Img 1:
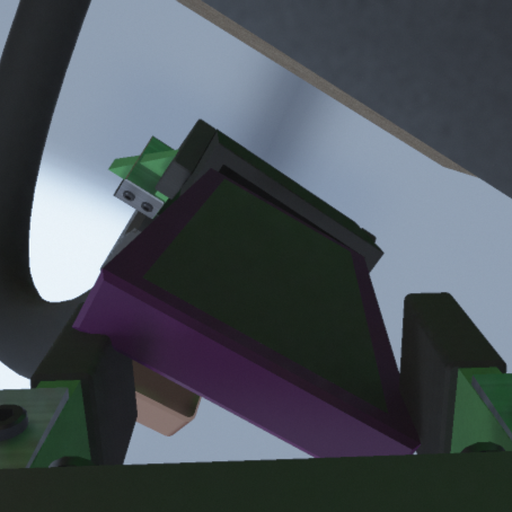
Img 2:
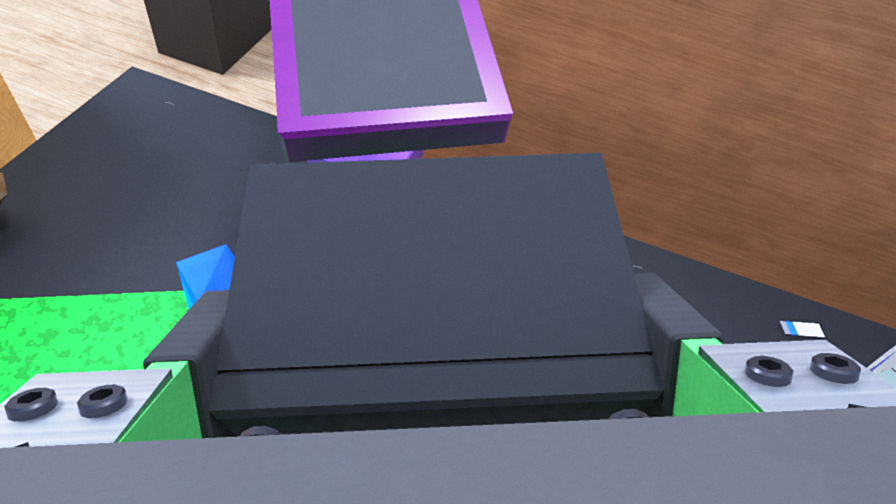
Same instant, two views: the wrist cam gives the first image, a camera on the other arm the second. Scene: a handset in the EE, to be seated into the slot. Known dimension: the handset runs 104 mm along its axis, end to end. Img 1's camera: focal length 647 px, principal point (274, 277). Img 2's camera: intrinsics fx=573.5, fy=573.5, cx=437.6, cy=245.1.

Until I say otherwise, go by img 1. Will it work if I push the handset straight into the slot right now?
Not yet. Swing the handset's back end 9 deg to the right, pivoting on its leading end. Turn it 4 deg clockwise, as seen from its back end. Move the handset 3.2 mm to the right and 5.6 mm toward the bottom of the picture. Then push it straight in.
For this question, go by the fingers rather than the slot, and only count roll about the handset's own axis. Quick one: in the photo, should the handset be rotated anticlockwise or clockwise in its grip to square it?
It should be rotated anticlockwise in its grip.
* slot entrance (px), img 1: (284, 230)
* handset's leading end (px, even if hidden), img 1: (280, 226)
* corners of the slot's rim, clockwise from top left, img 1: (223, 163), (365, 257), (339, 292), (198, 202)
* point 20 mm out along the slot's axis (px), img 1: (291, 246)
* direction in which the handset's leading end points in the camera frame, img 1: [0.05, -0.29, 0.95]
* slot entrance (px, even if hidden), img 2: (428, 195)
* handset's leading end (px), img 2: (399, 141)
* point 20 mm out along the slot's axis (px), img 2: (424, 124)
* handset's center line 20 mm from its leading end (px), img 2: (387, 76)
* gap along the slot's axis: 17.8 mm
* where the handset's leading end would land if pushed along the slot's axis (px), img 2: (400, 205)
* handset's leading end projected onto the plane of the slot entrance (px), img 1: (274, 213)
